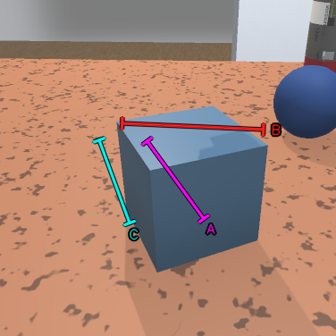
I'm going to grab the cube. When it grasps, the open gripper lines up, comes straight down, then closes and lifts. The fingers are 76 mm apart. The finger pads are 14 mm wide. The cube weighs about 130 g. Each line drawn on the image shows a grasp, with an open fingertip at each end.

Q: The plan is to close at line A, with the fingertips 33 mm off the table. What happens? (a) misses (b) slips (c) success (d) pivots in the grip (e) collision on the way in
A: c
